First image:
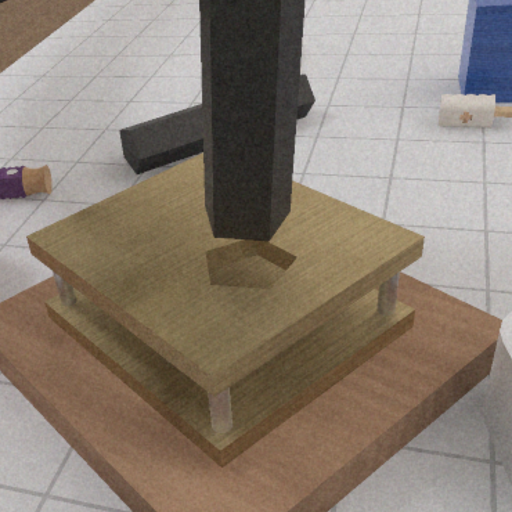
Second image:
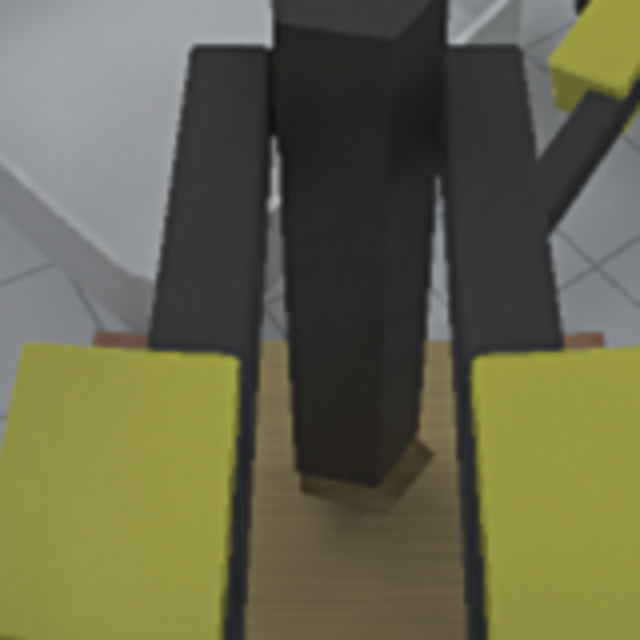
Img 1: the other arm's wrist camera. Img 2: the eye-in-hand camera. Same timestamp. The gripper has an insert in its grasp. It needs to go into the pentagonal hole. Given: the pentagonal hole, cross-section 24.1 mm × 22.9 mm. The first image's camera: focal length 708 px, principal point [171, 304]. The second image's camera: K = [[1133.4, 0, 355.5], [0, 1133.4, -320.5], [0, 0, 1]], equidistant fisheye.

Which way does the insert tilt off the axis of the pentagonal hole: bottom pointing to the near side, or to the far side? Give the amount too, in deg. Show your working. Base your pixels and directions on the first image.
Bottom at [245, 217]
50 mm back along its center line: [249, 12]
If it were straight, that would be at [234, 6]
The difference has a component of 5.6 px to the near side
At about 1.45 px/mm, that's 5.6 / 1.45 = 3.9 mm
Its top leans asin(3.9 / 50) = 4° that way, so its bottom points to the far side
Answer: Far side, 4 deg
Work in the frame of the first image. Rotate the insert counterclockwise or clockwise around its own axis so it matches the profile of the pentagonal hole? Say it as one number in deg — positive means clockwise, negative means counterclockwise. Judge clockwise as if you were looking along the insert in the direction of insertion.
4
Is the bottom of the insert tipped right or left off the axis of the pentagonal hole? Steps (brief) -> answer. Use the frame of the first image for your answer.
Bottom at [245, 217]
50 mm back along its center line: [249, 12]
If it were straight, that would be at [234, 6]
The difference has a component of 15.2 px right
At about 4.99 px/mm, that's 15.2 / 4.99 = 3.0 mm
Its top leans asin(3.0 / 50) = 3° that way, so its bottom points left
Answer: Left
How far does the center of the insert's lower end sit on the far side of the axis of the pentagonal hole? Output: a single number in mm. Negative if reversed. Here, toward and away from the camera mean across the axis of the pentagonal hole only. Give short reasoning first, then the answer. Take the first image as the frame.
The first image: bottom at [245, 217], pentagonal hole at [247, 262]
The second image: bottom at [349, 436], pentagonal hole at [361, 456]
Let g be the gap along the axis, d the offset away from the first image's camera, and s the offset to the right in the first image
s ≈ 0.1 mm
In the first image it looks 11.3 mm out along the axis: 0.82 g + 0.57 d = 11.3
In the second image it looks 3.4 mm out along the axis: 0.44 g - 0.68 d + 0.59 s = 3.4
Solving: g = 11.9 mm, d = 2.8 mm
Answer: 2.8
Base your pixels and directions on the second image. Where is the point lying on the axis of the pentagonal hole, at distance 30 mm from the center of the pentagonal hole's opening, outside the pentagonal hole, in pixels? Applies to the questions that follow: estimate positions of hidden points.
[361, 373]
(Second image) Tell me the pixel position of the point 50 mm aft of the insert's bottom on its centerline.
[350, 239]
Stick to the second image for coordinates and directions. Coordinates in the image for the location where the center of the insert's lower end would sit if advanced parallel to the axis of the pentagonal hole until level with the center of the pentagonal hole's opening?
[349, 466]
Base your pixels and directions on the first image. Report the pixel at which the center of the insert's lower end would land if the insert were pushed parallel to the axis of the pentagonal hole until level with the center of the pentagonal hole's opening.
[247, 256]
